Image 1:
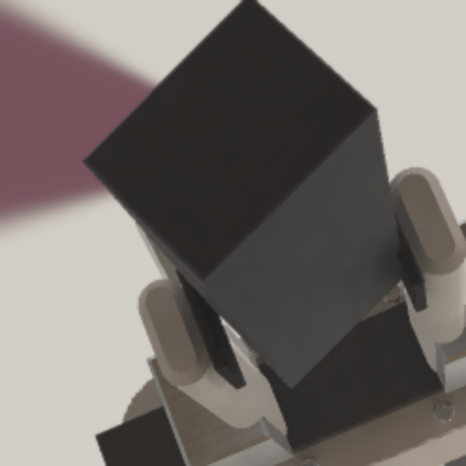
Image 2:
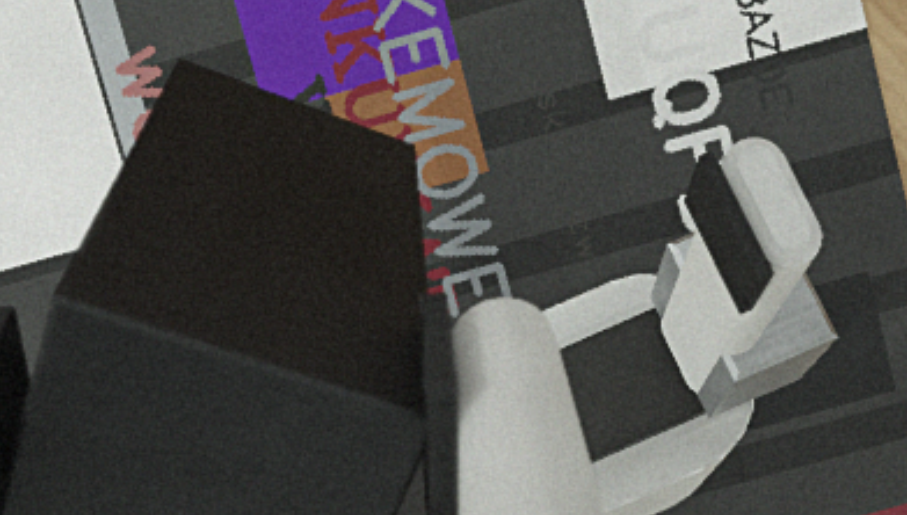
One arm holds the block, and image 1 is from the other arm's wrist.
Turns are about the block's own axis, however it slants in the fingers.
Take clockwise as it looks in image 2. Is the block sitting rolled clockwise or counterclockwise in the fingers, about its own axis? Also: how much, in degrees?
22° clockwise
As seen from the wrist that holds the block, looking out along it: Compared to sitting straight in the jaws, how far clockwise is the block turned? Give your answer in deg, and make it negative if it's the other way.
+22
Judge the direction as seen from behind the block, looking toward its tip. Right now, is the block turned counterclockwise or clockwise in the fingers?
clockwise
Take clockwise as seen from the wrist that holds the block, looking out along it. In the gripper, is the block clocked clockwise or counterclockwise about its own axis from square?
clockwise
